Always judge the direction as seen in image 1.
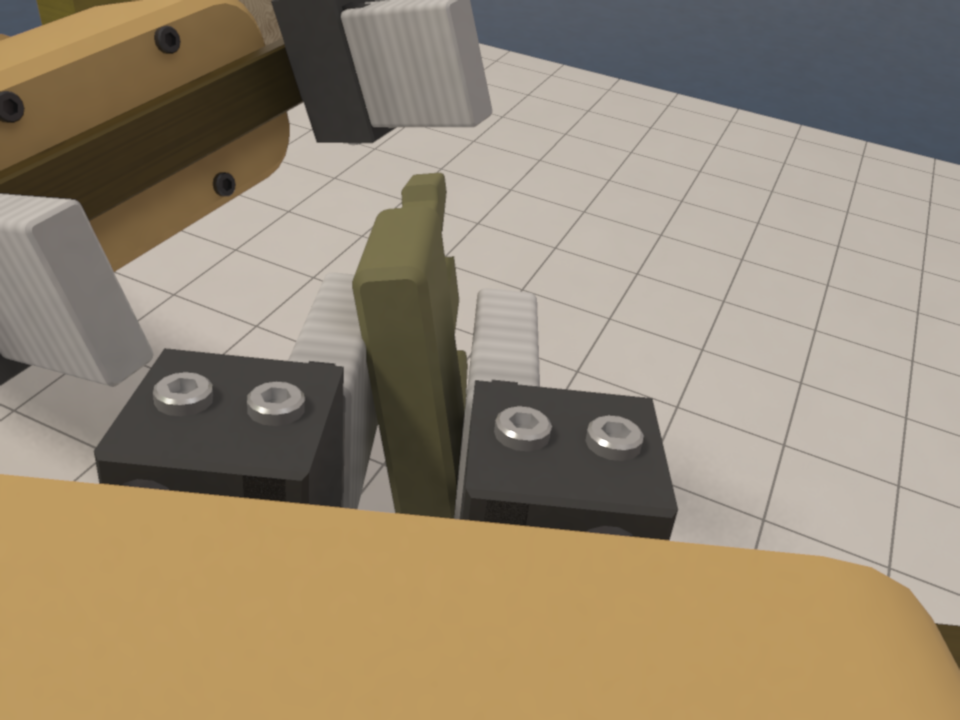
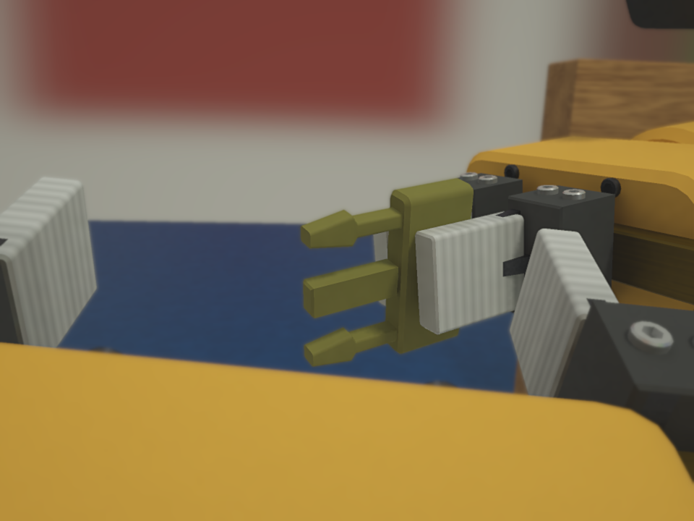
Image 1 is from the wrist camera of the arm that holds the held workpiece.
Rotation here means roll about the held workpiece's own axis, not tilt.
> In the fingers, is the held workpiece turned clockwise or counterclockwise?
Counterclockwise
